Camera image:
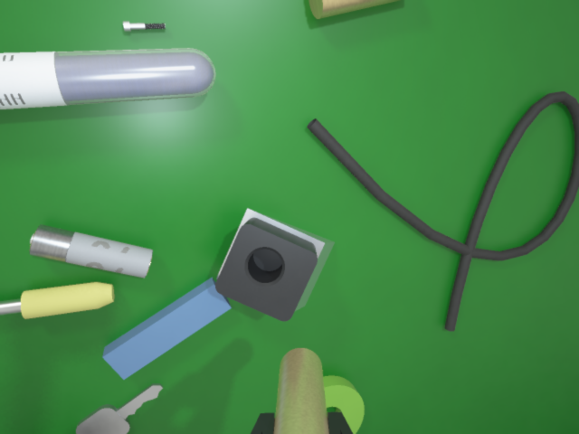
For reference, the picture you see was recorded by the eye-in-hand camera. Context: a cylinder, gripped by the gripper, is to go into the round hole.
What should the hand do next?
Move the cylinder 22 mm left and 28 mm closer to the camera. Then push it straight in.
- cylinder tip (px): (300, 367)
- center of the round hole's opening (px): (264, 266)

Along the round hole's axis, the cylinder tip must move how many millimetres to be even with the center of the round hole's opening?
Unclear from nearly end-on: about 33 to 54 mm. A look from the side would help.
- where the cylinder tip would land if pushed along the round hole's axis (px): (301, 329)
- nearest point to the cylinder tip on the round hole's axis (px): (255, 290)
